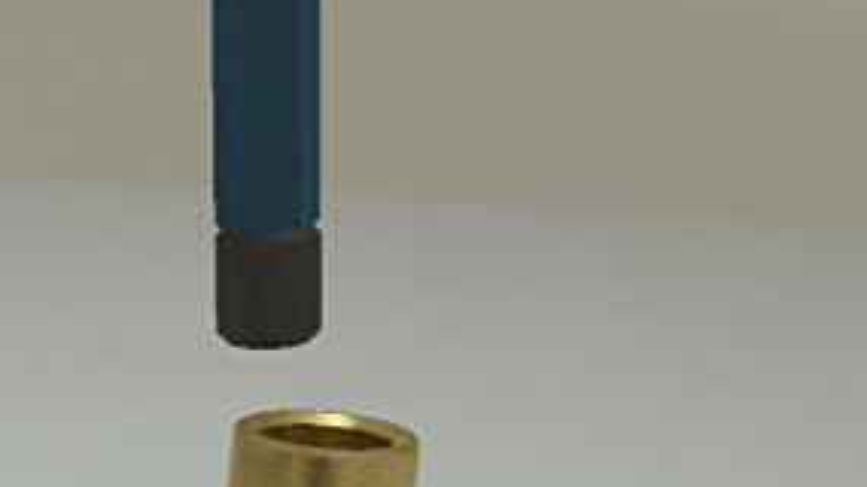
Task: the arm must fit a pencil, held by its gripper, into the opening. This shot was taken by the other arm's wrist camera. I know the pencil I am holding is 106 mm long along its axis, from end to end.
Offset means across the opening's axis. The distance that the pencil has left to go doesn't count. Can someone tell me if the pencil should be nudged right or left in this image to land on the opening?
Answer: It should be nudged right.
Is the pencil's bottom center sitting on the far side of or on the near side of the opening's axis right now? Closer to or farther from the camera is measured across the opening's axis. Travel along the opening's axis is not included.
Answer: far side
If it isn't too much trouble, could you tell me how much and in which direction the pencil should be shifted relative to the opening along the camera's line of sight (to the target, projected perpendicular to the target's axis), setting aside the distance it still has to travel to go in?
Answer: 2.2 mm toward the camera
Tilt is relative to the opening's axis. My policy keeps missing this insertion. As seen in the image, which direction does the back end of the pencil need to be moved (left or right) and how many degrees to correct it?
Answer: Right, 6.3 degrees
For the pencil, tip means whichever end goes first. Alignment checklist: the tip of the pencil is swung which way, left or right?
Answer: right
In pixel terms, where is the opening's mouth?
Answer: (327, 430)
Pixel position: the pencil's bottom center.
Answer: (268, 340)
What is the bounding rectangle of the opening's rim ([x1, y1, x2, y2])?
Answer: [260, 414, 395, 447]
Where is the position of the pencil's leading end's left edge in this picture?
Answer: (226, 341)
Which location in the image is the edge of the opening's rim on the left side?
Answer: (260, 424)
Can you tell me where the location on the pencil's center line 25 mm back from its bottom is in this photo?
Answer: (266, 56)
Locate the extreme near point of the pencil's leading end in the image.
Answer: (267, 350)
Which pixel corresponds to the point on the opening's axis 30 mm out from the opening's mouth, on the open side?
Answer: (367, 89)
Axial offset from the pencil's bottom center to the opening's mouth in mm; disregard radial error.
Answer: 7.2 mm
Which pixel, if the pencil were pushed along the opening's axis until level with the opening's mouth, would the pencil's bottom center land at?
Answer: (260, 418)
